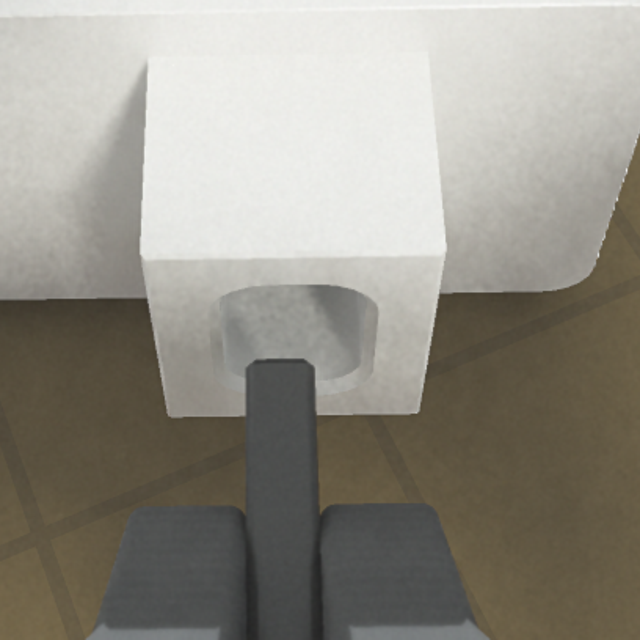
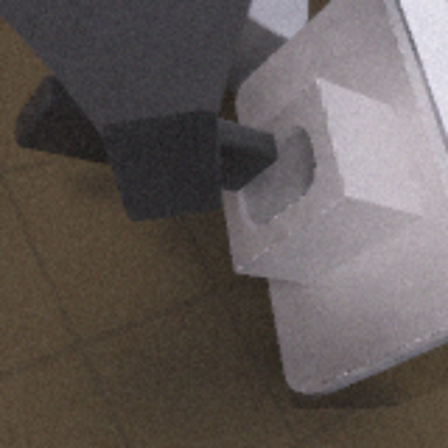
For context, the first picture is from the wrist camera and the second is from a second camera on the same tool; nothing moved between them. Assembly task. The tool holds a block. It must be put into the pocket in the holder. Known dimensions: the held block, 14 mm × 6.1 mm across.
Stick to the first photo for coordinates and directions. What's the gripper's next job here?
It's lined up and straight, so slide it straight in.
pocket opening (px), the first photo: (293, 344)
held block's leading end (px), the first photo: (280, 388)
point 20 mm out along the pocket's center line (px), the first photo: (298, 557)
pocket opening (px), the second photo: (273, 178)
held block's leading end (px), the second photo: (256, 164)
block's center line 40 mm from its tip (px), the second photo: (64, 117)
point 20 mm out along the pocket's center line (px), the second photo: (188, 157)
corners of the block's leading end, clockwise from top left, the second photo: (236, 169), (274, 138), (278, 158), (239, 189)
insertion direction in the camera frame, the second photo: [0.79, 0.11, 0.61]
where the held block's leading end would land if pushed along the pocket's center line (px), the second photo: (276, 169)
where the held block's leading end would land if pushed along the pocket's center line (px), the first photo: (279, 338)

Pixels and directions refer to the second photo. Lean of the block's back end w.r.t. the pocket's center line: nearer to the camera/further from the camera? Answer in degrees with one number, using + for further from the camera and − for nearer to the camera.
0

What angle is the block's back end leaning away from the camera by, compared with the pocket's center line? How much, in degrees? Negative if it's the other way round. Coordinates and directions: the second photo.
0

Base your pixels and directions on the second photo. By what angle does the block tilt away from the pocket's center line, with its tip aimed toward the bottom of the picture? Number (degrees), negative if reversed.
0

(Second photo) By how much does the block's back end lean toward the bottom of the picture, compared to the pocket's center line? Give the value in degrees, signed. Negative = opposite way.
0
